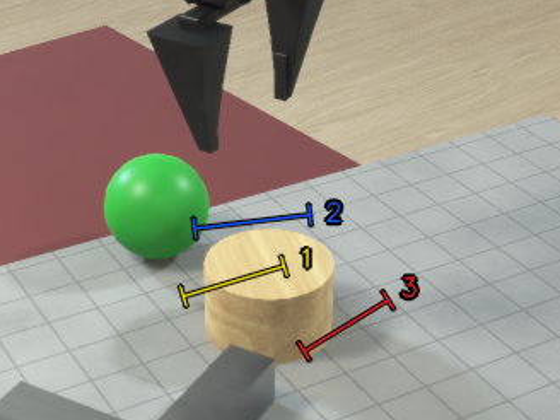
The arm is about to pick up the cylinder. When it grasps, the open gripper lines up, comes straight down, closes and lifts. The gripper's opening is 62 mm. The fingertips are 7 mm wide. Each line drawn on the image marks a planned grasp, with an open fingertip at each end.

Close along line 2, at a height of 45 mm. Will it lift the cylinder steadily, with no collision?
No
